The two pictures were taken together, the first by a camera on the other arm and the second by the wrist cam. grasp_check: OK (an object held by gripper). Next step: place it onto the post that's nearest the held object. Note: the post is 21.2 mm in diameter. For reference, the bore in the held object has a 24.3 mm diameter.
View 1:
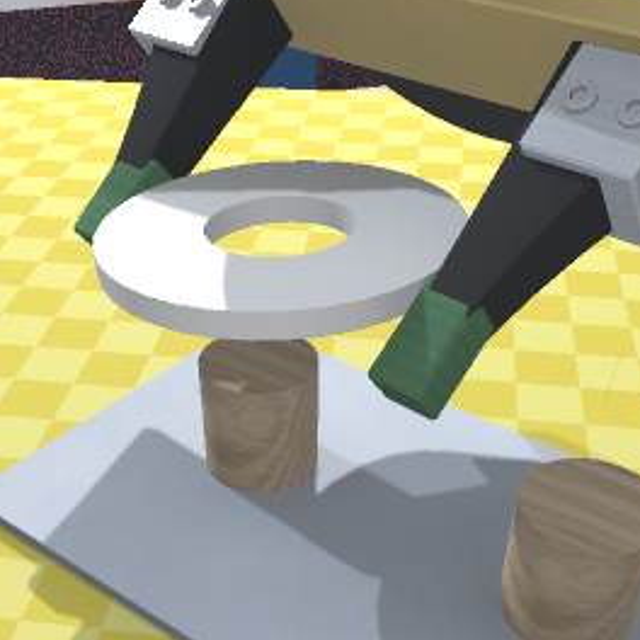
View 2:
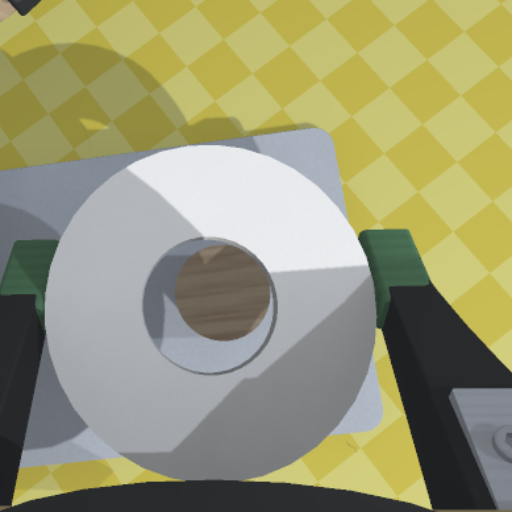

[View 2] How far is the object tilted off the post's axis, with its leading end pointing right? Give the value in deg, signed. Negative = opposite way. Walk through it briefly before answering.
Leading end at (207, 304)
10 mm back along its center line: (211, 304)
If it were straight, that would be at (207, 304)
The difference has a component of 3.5 px right
At about 5.95 px/mm, that's 3.5 / 5.95 = 0.6 mm
Its rear end leans asin(0.6 / 10) = 3° that way, so its leading end points left
So: -3

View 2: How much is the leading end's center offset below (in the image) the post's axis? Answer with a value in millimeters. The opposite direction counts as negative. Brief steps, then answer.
Leading end at (207, 304), post at (222, 292)
Gap along the axis ≈ 20.4 mm
Pushed straight on, it lands at (208, 305)
Its miss has a component of 13.5 px toward the bottom of the picture
Scale that way ≈ 4.57 px/mm
Offset = 13.5 / 4.57 = 3.0 mm
So: +3.0
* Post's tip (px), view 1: (258, 359)
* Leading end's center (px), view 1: (281, 252)
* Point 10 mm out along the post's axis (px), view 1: (256, 309)
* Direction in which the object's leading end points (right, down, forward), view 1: [0.05, 0.78, 0.62]
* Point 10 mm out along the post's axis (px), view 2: (223, 290)
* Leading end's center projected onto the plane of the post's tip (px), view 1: (283, 360)

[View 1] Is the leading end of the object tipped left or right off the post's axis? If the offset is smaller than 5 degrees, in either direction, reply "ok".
ok
